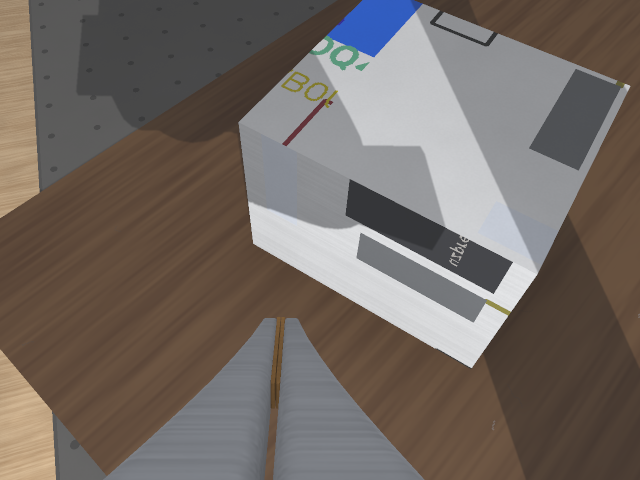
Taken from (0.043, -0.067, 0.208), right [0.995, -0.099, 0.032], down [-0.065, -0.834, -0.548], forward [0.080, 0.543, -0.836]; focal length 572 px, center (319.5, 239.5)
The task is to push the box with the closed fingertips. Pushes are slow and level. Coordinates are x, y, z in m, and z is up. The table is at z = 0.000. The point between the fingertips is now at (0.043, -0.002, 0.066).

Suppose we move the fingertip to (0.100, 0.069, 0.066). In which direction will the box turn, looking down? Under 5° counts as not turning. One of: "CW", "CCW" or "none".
none

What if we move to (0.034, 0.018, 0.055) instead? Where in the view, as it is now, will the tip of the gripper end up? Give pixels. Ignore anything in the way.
(246, 283)

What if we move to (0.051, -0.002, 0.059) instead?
(310, 335)

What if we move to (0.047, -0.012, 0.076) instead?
(298, 344)

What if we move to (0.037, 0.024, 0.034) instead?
(260, 298)

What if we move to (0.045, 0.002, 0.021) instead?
(289, 371)

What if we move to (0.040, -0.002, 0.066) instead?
(267, 328)

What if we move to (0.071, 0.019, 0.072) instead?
(372, 241)

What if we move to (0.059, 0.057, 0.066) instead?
(316, 157)
